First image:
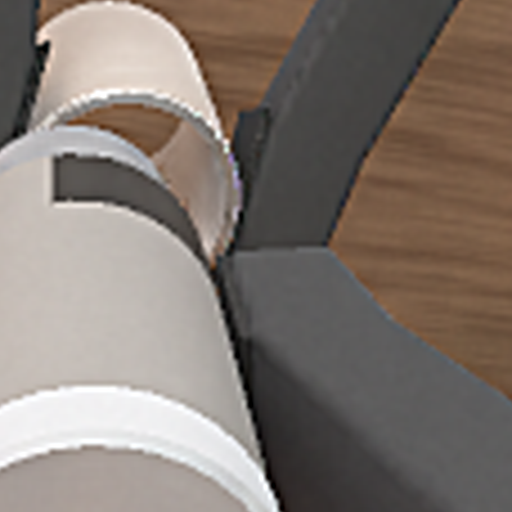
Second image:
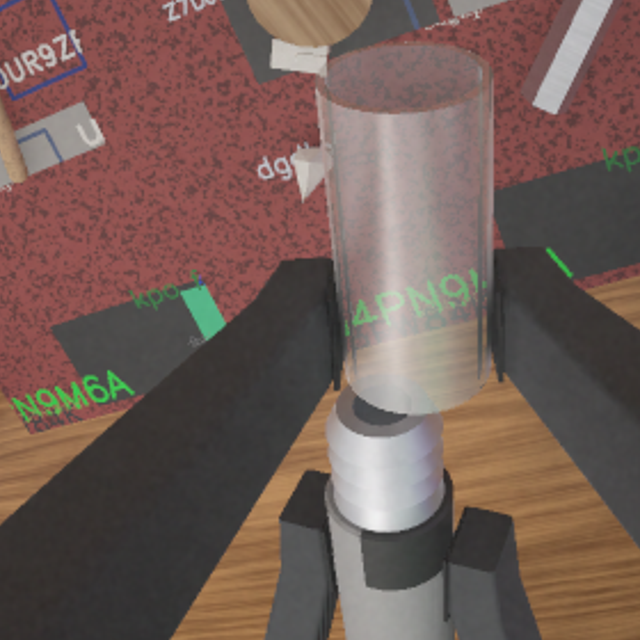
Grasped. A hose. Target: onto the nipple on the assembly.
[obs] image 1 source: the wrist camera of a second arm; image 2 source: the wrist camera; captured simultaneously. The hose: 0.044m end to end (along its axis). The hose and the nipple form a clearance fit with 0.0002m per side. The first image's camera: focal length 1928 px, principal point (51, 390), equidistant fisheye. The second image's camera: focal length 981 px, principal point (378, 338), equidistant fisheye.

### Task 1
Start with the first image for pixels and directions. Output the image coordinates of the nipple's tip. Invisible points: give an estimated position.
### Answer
(69, 212)
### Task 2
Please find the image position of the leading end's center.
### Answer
(126, 200)
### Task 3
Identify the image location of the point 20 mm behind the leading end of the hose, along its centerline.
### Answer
(117, 144)
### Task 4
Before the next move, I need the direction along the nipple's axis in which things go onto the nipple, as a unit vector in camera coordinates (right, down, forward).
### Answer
[0.01, 0.37, -0.93]
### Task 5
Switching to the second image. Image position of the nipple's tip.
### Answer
(382, 404)
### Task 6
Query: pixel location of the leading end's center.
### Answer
(417, 365)
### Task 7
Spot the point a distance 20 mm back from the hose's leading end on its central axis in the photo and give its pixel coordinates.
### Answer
(412, 245)
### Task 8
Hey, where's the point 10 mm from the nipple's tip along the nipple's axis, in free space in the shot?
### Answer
(378, 351)
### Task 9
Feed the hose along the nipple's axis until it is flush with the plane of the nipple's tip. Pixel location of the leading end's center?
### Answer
(419, 405)
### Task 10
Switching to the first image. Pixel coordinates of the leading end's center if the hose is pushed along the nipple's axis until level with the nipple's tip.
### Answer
(131, 225)
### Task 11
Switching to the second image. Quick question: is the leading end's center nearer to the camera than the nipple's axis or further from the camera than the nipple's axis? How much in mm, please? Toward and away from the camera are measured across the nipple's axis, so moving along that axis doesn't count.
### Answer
0.6 mm nearer
